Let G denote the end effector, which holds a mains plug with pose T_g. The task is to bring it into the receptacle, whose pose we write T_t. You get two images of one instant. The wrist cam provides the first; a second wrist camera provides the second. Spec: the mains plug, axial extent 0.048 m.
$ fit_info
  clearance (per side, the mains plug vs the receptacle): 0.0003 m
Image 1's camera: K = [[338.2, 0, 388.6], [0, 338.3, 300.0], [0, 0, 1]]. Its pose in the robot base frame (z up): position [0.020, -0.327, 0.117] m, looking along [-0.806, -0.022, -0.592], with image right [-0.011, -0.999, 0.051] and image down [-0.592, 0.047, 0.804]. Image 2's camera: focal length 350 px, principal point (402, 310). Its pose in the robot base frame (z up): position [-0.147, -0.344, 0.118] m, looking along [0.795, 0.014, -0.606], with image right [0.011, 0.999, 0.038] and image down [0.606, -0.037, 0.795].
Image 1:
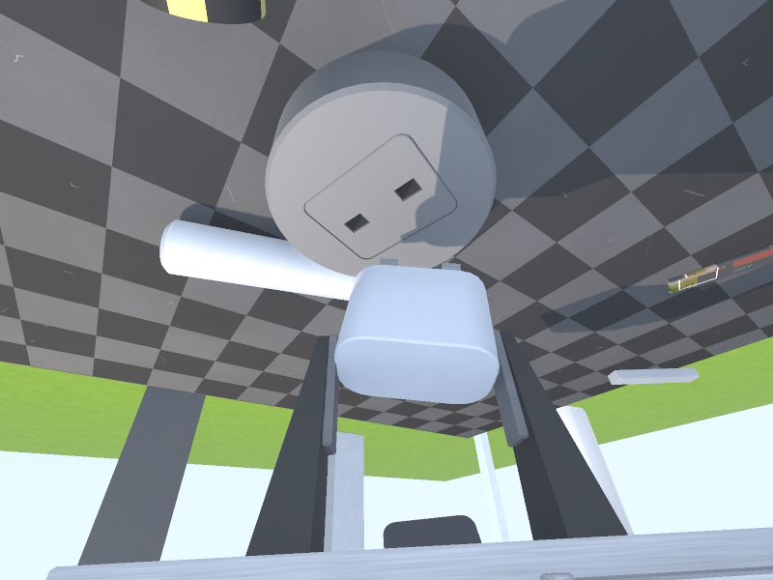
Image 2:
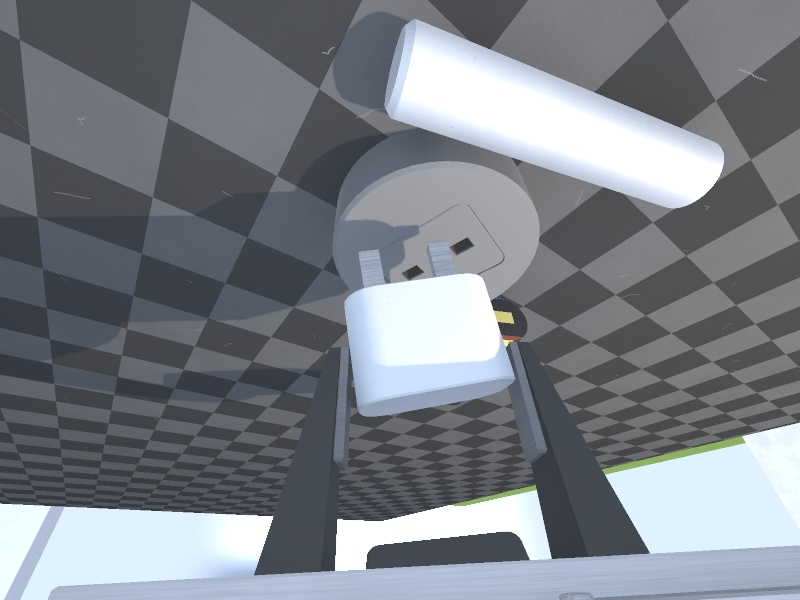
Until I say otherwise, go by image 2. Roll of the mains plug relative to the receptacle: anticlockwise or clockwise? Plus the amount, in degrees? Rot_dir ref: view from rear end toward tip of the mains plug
Clockwise, 38 deg
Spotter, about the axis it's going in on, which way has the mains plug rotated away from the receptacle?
Clockwise
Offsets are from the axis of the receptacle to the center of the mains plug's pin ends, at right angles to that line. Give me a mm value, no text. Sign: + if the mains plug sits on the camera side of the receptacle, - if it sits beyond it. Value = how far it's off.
18.2
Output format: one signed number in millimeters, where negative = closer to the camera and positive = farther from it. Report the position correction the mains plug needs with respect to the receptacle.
18.2
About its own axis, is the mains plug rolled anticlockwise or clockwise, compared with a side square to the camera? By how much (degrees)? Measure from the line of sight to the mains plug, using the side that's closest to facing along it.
Clockwise, 10 deg
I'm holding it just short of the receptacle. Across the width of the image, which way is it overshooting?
To the left.
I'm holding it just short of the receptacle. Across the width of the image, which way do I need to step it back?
To the right.
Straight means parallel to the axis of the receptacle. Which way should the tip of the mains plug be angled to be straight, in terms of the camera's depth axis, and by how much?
Away from the camera, 13°
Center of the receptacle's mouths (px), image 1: (381, 207)
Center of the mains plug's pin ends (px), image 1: (419, 264)
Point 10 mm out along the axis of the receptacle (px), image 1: (382, 227)
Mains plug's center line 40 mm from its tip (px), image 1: (415, 349)
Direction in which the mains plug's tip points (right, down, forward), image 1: [0.10, -0.66, 0.75]
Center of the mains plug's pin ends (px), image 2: (402, 248)
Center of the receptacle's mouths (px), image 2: (436, 260)
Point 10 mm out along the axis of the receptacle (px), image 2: (438, 279)
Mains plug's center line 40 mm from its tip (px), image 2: (429, 369)
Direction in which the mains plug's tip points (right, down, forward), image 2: [-0.18, -0.89, 0.41]
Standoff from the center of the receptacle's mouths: 11.4 mm
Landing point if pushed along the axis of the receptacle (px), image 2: (401, 225)
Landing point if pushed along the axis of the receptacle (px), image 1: (416, 242)
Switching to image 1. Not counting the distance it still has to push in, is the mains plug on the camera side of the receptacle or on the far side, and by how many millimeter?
On the far side, 18.2 mm.
